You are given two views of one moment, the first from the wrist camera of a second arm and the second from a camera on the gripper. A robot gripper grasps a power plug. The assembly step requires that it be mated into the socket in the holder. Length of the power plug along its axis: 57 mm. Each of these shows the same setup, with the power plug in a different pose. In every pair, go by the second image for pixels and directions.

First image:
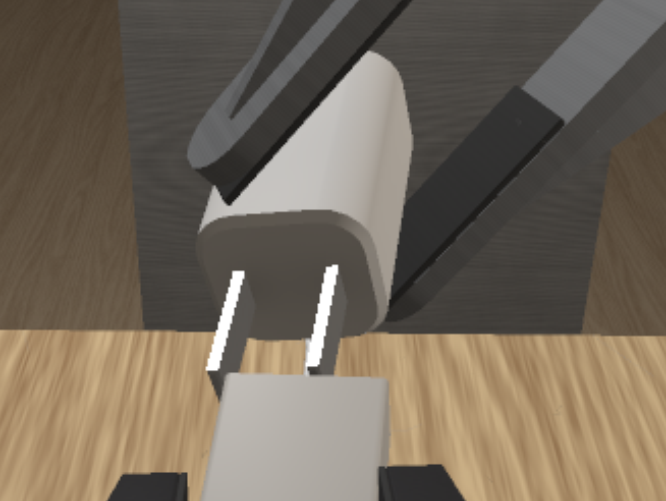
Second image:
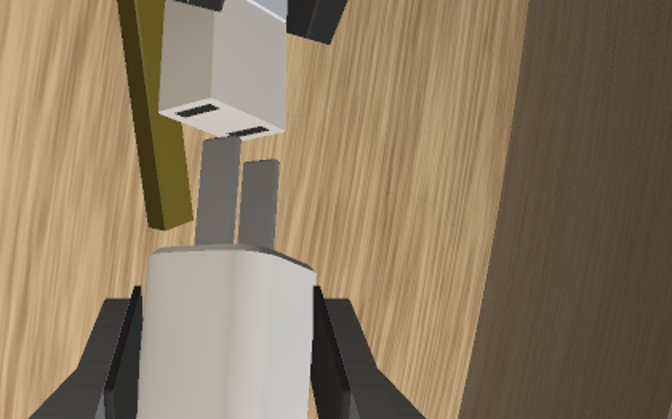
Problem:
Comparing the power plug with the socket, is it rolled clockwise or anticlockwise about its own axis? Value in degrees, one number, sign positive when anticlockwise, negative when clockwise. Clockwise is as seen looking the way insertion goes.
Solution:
-8

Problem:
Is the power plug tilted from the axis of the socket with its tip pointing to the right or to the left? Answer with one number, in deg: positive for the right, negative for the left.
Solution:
2

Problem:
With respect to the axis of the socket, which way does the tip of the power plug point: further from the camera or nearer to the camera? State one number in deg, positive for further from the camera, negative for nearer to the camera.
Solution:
1
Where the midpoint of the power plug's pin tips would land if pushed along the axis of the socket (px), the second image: (243, 131)
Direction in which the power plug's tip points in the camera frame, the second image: [0.07, -0.99, 0.10]

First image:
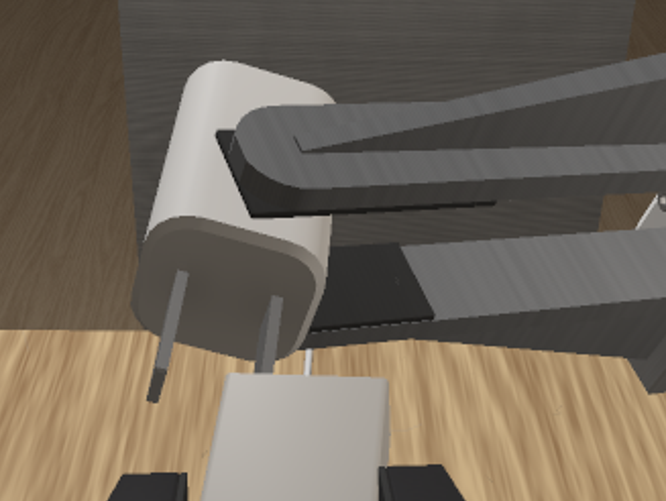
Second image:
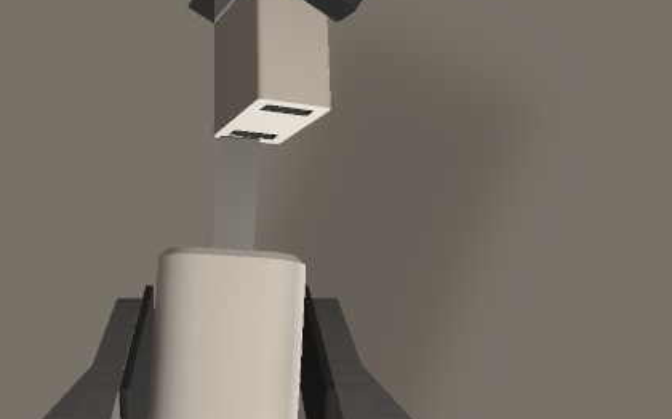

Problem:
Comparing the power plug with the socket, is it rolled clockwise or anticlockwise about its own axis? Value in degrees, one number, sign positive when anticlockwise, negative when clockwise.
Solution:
20

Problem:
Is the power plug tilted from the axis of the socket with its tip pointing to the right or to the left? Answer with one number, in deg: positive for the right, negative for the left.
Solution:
4

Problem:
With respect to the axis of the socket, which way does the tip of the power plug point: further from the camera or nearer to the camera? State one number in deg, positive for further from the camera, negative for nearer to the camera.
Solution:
-1
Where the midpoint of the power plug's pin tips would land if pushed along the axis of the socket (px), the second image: (239, 145)
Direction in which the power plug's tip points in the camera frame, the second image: [0.06, -1.00, 0.06]

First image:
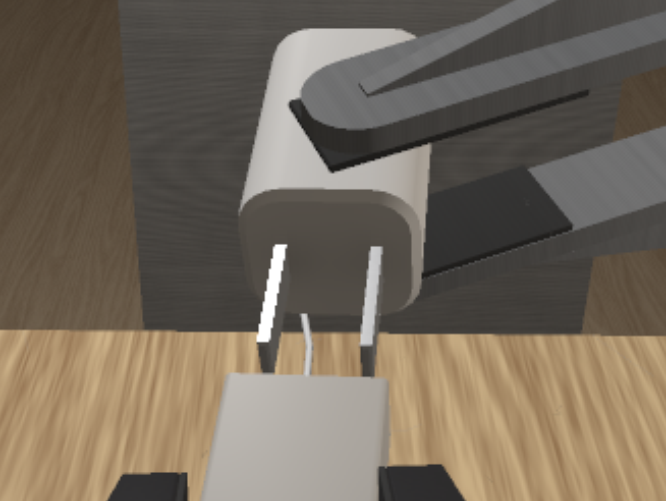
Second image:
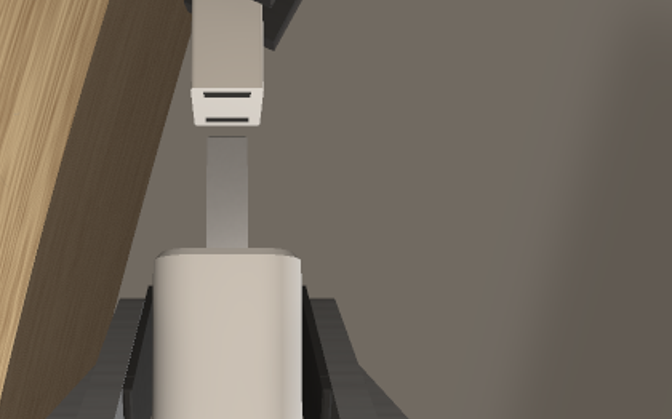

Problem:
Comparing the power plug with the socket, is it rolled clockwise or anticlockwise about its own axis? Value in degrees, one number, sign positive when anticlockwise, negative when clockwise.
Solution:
0

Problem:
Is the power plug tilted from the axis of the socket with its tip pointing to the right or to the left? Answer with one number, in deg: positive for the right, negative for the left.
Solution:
0

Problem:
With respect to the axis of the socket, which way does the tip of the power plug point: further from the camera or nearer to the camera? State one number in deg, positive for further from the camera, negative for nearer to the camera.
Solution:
0
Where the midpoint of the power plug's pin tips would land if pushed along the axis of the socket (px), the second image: (227, 107)
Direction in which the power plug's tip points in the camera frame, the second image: [0.00, -1.00, 0.08]

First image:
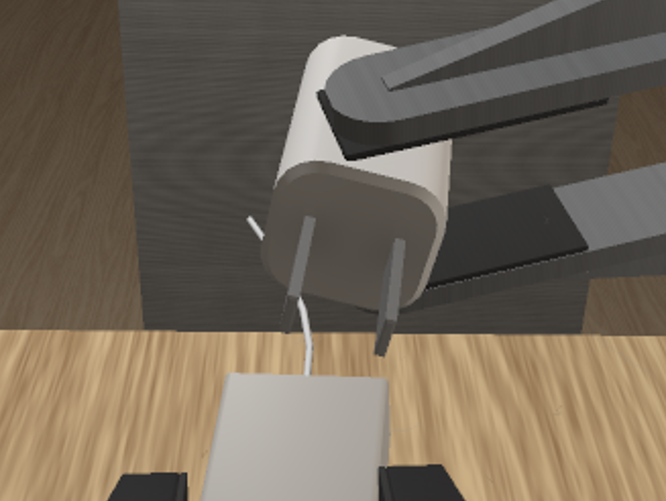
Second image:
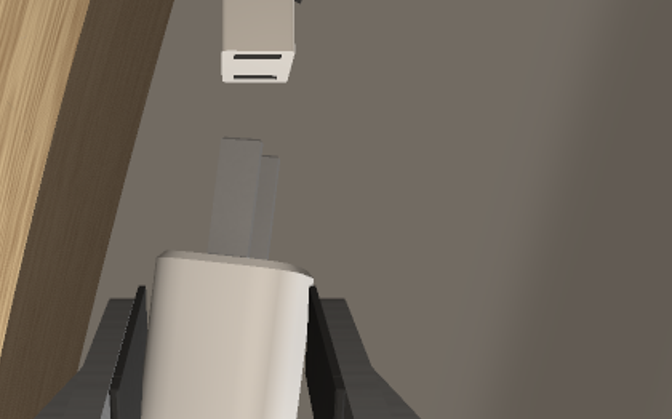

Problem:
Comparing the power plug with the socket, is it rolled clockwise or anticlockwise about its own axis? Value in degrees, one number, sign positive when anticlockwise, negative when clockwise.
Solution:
15

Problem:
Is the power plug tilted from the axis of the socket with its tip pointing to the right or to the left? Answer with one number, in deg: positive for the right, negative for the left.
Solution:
7

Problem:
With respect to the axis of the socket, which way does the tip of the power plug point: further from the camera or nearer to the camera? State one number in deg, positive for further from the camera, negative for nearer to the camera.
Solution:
0
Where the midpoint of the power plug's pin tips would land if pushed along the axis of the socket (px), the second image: (251, 64)
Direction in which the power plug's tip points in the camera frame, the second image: [0.12, -0.99, -0.03]

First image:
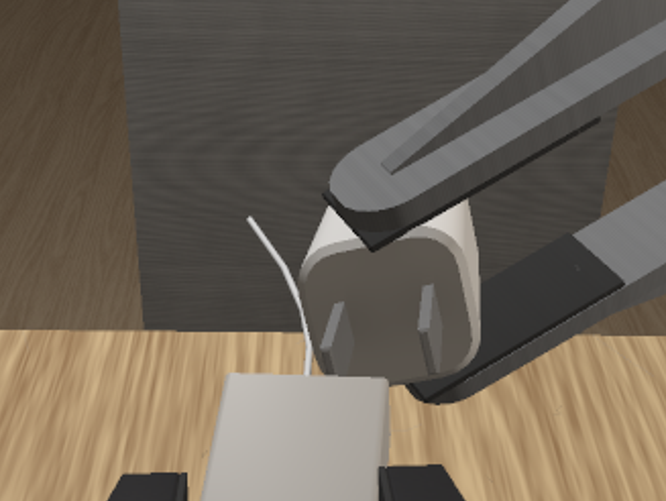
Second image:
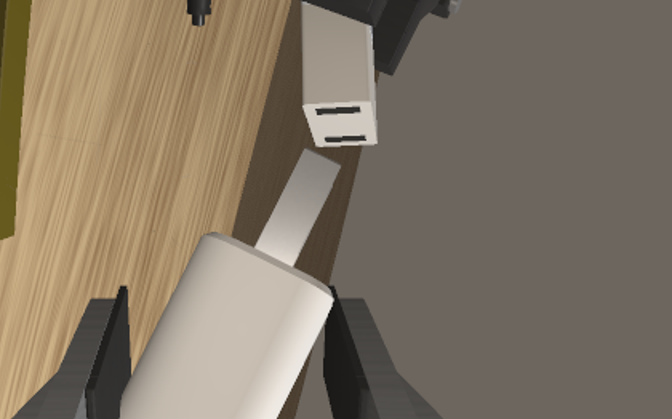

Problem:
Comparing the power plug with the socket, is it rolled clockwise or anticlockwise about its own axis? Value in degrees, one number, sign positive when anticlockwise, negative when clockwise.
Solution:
-13

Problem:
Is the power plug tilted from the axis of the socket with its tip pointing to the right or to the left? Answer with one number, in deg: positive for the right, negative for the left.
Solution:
26

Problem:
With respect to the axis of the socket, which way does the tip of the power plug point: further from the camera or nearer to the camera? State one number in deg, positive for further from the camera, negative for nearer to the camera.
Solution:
-3
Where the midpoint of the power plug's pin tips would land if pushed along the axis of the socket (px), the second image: (319, 108)
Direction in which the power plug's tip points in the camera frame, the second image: [0.45, -0.89, 0.04]

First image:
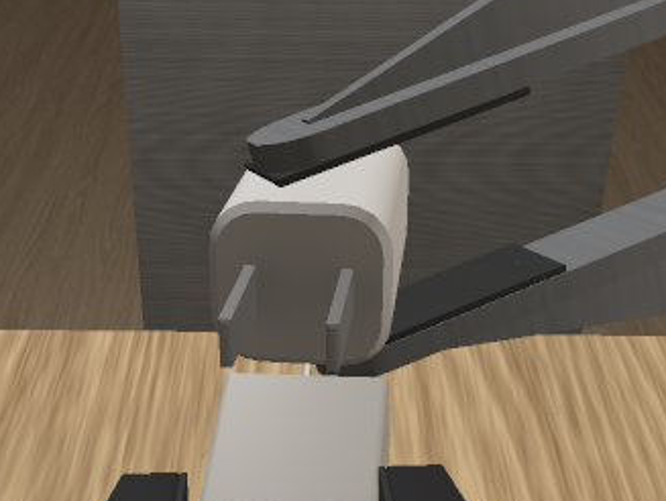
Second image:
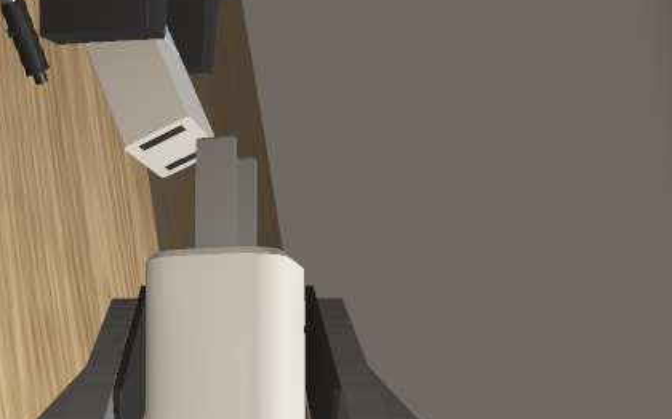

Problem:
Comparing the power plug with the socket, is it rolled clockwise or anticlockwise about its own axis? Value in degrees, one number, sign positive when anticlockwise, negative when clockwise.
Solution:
1

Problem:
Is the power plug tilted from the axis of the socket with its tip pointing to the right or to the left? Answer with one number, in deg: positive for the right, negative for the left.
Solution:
22

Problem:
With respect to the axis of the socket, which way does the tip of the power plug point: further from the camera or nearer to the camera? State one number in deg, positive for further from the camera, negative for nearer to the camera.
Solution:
-4
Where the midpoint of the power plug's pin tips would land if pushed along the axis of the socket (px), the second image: (221, 135)
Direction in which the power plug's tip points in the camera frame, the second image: [0.00, -1.00, 0.08]
